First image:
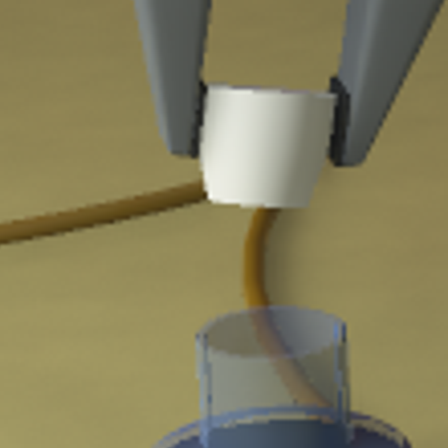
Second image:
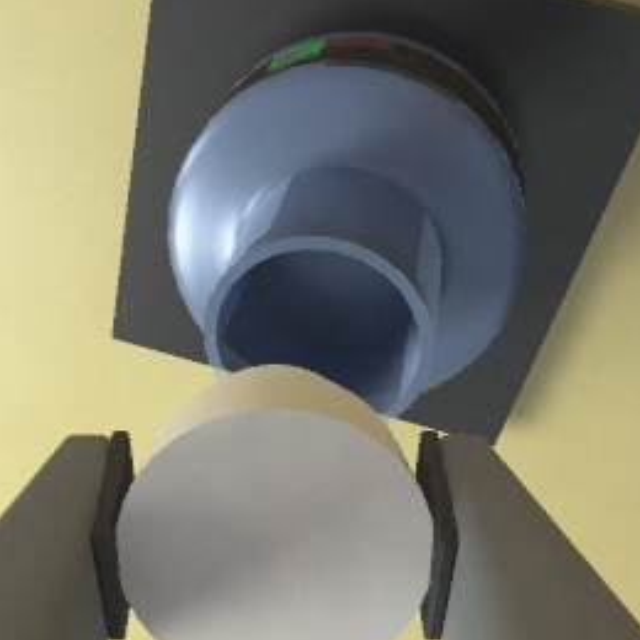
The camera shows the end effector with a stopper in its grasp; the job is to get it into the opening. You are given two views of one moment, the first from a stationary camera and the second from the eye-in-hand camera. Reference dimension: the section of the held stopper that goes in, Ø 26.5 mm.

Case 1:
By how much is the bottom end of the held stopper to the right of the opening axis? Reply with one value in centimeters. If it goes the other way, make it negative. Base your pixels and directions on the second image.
-0.12
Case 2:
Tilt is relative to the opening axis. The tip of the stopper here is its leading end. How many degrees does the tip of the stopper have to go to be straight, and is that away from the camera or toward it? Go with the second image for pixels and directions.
14.7°, toward the camera
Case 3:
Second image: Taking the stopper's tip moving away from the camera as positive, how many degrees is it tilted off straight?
14.7°
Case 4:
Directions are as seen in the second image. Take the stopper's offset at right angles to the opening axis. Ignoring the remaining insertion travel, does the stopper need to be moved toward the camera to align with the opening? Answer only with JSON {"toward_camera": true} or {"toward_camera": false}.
{"toward_camera": false}
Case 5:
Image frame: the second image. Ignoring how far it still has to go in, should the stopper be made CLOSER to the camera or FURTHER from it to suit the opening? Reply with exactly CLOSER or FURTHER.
FURTHER
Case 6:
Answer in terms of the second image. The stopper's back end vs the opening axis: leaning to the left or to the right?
Right
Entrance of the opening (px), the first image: (271, 332)
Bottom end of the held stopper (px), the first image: (258, 202)
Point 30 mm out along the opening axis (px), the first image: (263, 192)
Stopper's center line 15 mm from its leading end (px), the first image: (263, 128)
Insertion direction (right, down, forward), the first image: [0.05, 0.94, 0.34]
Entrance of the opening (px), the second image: (316, 345)
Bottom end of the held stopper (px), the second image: (274, 451)
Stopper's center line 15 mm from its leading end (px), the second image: (274, 516)
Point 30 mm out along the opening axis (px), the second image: (276, 485)
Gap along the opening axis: 2.71 cm
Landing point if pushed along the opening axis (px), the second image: (311, 329)
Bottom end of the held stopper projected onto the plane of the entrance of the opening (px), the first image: (265, 329)
